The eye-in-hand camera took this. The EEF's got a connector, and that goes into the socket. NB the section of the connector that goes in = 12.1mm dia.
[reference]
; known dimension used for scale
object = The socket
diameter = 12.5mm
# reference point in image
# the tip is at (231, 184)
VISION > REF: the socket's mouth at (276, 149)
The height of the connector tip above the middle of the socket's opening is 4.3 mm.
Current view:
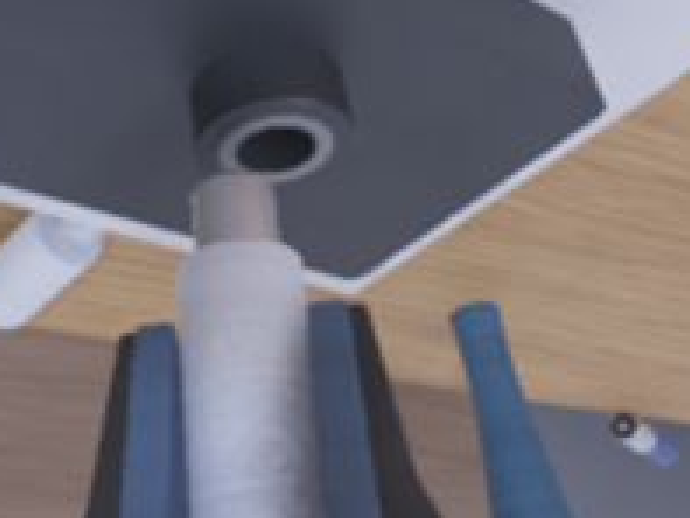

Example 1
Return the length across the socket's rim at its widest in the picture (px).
83
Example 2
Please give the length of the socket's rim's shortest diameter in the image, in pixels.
47
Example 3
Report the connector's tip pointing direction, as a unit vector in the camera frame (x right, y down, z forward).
[-0.07, -0.79, 0.61]
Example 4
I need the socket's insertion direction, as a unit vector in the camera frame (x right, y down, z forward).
[-0.10, -0.77, 0.63]
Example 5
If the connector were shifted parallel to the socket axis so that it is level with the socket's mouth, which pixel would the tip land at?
(228, 160)
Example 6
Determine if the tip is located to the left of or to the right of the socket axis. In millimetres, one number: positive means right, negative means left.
-7.4
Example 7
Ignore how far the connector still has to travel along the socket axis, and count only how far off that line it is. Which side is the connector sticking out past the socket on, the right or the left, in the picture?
left
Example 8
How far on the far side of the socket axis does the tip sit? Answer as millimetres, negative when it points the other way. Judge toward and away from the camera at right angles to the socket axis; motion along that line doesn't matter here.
1.0
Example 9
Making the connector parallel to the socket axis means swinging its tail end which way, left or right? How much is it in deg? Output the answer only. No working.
2° right
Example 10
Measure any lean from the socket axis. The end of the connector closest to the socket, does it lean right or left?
It leans right.
